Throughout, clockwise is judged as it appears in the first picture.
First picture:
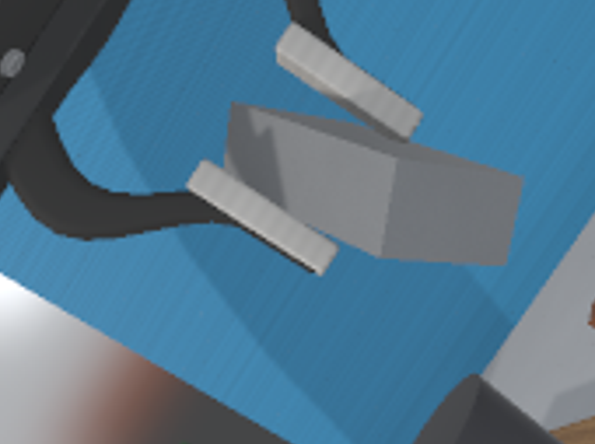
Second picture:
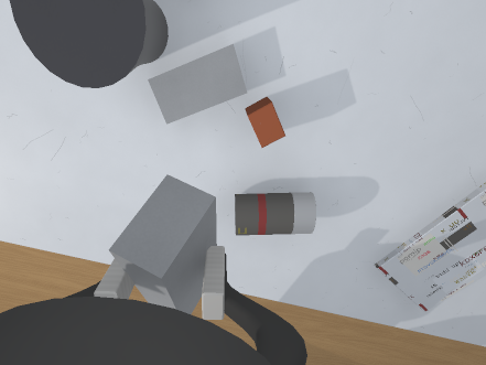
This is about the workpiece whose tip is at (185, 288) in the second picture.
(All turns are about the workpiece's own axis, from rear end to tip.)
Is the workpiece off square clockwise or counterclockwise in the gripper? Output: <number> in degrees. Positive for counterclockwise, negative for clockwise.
28

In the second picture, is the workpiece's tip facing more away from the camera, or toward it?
away

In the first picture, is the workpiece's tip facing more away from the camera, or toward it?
toward
